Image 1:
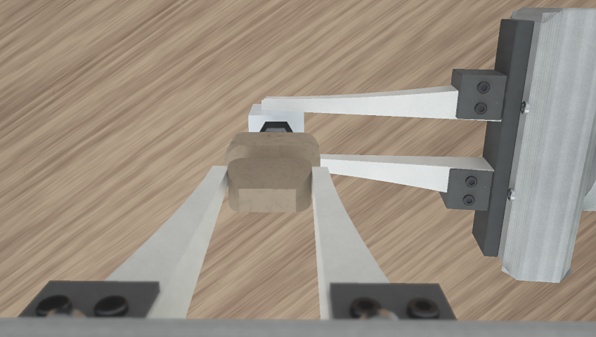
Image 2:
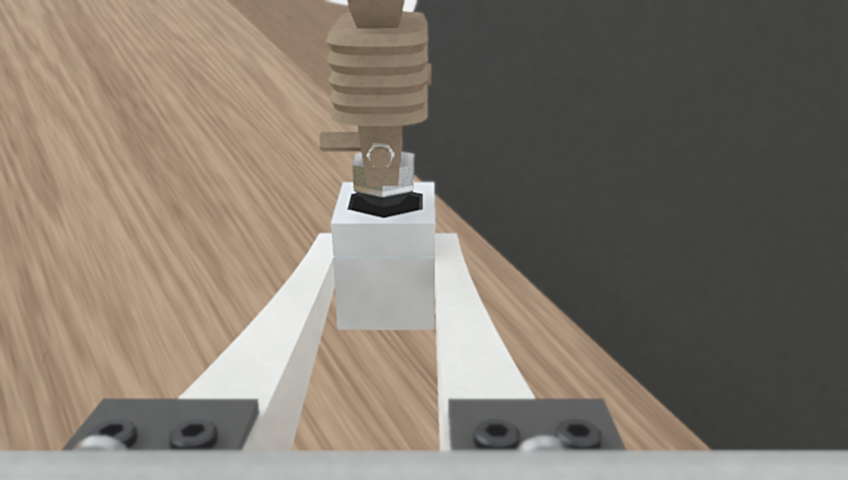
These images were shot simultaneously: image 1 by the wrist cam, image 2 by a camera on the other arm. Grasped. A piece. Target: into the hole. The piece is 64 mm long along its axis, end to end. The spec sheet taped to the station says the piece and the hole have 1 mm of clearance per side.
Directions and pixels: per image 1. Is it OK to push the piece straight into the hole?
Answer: Yes. It's lined up and straight, so slide it straight in.
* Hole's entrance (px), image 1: [276, 139]
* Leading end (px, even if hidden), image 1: [276, 140]
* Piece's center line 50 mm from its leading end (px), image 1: [270, 183]
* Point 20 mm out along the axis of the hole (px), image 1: [274, 154]
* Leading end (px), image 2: [384, 200]
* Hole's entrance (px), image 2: [385, 201]
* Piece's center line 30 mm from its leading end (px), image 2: [380, 50]
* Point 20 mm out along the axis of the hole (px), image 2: [383, 104]
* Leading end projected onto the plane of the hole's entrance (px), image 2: [384, 201]
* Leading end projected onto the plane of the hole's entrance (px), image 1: [276, 140]
